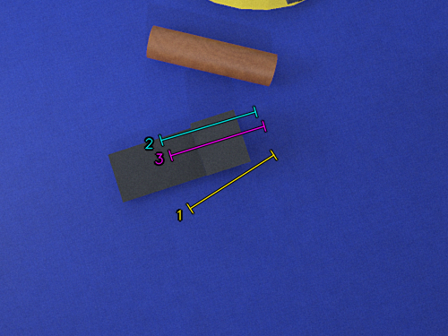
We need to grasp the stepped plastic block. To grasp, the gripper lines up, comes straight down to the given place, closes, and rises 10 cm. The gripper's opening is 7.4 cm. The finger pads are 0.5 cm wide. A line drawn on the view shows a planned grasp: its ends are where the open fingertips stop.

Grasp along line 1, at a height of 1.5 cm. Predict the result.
The fingers miss it, and close on air.
